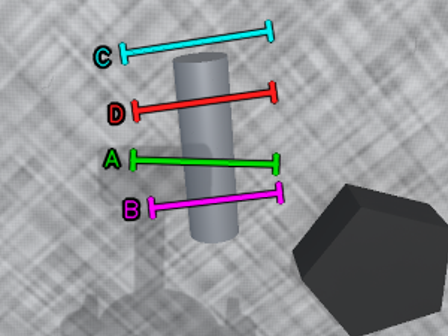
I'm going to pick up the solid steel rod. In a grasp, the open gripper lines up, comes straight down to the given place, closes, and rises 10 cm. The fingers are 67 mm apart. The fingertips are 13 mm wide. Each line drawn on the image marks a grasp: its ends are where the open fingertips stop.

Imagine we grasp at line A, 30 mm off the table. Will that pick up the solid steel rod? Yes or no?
No
